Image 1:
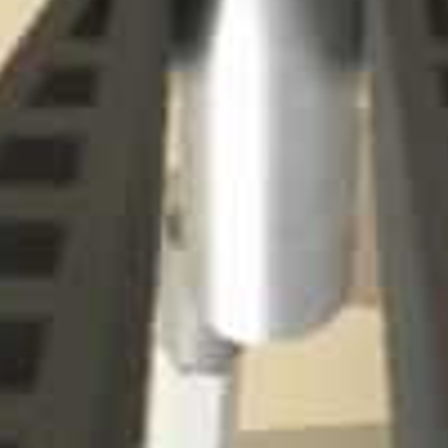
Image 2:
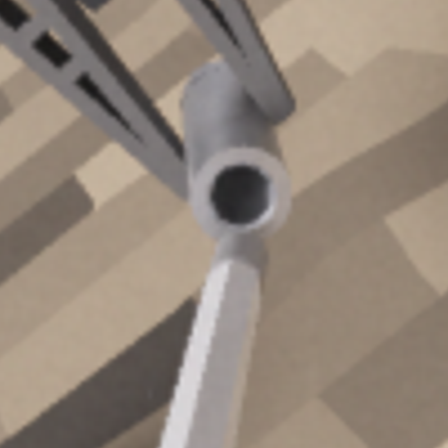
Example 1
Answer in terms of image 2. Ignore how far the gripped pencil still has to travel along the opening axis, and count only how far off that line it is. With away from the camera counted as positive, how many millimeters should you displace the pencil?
-7.9 mm
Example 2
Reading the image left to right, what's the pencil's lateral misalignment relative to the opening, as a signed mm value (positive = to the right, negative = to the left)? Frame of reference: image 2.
-1.5 mm
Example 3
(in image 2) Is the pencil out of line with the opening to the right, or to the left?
left
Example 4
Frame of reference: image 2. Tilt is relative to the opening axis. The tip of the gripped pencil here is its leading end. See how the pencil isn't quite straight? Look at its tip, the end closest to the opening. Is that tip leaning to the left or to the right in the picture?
Right
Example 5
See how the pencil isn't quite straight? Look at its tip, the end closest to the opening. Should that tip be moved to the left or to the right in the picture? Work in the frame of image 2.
Left
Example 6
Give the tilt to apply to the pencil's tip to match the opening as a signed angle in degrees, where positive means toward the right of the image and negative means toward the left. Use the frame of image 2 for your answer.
-6.5°
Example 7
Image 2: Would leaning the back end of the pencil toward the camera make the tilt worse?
Yes
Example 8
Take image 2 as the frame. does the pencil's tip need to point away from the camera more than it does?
no
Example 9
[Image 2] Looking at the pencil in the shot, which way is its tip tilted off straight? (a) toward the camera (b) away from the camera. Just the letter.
b
